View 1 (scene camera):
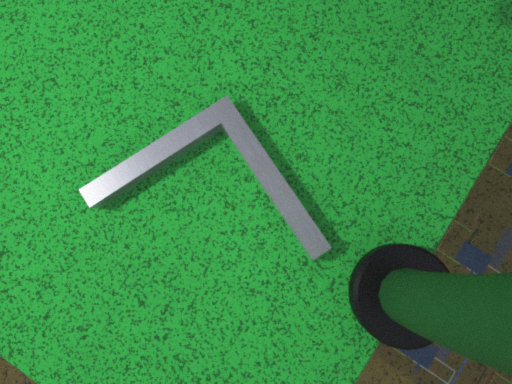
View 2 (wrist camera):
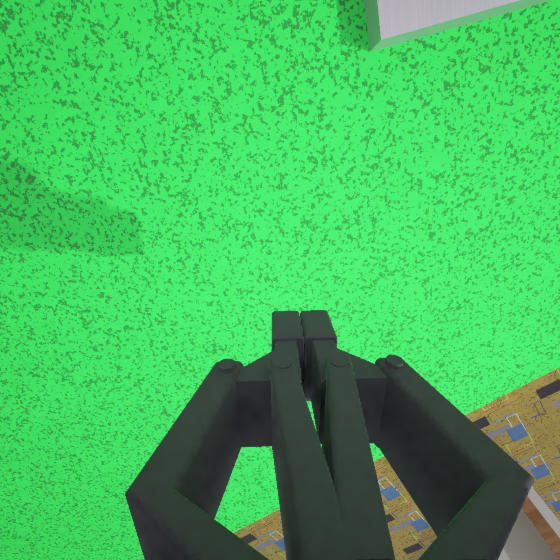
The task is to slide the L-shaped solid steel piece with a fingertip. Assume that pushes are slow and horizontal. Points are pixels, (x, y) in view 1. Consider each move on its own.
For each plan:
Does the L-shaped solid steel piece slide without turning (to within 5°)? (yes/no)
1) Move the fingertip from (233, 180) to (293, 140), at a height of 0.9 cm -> no
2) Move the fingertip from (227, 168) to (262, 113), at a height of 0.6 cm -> no
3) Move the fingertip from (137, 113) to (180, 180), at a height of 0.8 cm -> no
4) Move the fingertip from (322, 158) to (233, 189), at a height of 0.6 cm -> no
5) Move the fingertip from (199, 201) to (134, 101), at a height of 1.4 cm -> no
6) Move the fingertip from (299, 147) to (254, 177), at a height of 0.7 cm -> no
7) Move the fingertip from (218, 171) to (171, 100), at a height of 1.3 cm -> yes
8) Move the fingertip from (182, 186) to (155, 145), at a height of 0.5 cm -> no
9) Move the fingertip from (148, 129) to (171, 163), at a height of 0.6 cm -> no
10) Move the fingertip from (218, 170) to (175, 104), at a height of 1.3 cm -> yes
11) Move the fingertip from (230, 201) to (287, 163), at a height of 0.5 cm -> no
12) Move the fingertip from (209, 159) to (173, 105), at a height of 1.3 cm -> yes
